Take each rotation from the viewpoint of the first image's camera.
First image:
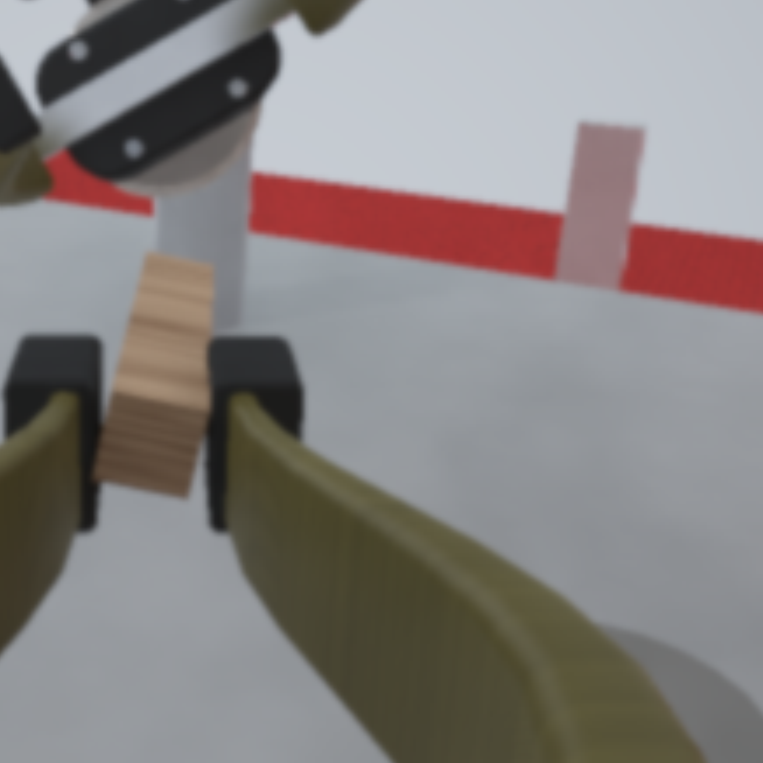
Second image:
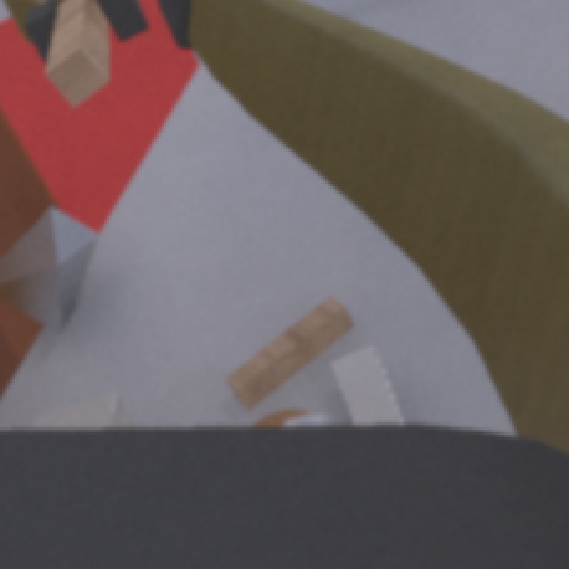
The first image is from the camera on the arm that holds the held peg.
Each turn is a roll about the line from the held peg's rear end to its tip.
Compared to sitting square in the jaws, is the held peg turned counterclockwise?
No
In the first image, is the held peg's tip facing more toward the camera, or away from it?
Away
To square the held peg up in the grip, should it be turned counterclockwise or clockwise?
Counterclockwise
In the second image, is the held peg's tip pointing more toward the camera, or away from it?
Toward
